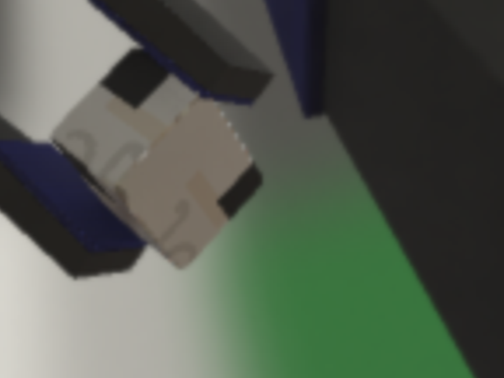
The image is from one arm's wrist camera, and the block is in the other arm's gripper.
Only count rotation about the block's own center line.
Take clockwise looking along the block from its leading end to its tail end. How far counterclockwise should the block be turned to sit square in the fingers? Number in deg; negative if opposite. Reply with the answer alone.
23
